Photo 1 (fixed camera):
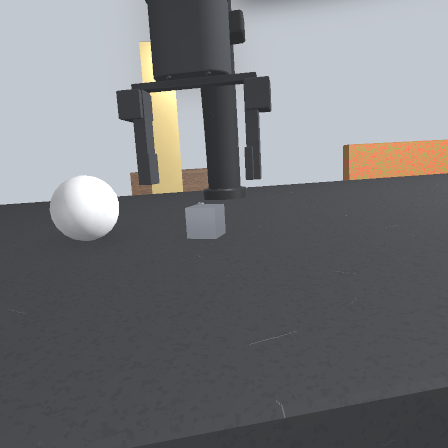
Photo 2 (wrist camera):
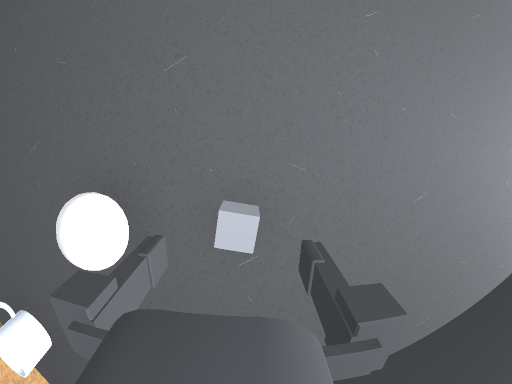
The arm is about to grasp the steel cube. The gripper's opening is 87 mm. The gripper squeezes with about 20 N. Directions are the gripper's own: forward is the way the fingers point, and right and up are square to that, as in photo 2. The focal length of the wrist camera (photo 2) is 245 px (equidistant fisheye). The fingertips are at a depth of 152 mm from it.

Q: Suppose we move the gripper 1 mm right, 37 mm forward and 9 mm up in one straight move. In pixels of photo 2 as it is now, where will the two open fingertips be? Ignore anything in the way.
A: (181, 220) and (293, 223)

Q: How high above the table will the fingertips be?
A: 15 mm

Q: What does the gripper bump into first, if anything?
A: Nothing
